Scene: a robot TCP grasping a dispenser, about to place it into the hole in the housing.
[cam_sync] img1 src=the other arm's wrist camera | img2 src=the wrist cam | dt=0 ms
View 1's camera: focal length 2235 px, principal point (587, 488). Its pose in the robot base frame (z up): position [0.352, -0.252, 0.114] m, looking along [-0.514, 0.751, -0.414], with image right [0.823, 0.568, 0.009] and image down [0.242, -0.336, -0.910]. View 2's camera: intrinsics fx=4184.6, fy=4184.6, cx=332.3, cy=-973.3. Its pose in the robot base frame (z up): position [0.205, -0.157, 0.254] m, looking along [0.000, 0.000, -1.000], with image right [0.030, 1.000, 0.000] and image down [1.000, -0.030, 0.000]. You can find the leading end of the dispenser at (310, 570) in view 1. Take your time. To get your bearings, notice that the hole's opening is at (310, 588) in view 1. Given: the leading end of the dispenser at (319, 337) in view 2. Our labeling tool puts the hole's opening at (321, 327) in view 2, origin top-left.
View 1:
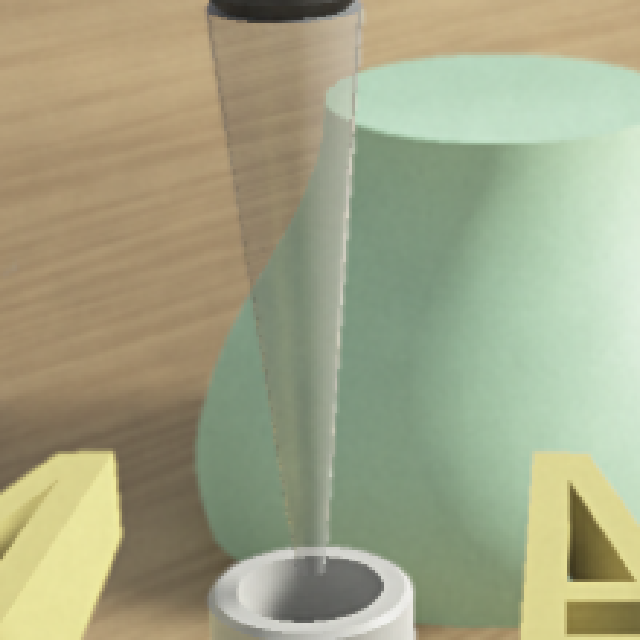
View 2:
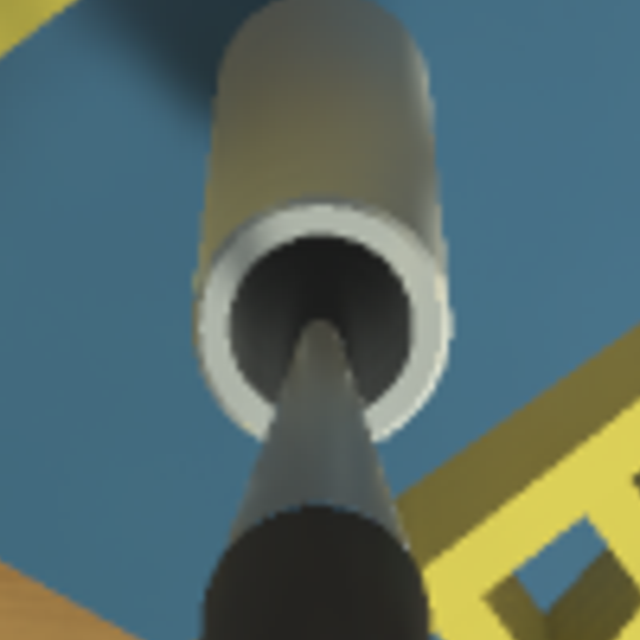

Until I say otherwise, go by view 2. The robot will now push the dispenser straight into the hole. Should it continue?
Yes. It's lined up and straight, so slide it straight in.
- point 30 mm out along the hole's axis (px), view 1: (288, 114)
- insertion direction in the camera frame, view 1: [-0.01, 0.91, 0.41]
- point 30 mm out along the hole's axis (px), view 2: (319, 551)
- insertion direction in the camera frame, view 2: [0.00, 0.00, 1.00]
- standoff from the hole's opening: 1.3 mm
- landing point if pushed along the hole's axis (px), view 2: (319, 329)
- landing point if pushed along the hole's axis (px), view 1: (311, 588)

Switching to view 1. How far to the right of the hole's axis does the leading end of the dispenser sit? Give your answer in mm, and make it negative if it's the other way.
0.0

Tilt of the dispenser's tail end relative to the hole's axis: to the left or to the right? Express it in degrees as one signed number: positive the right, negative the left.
0.0
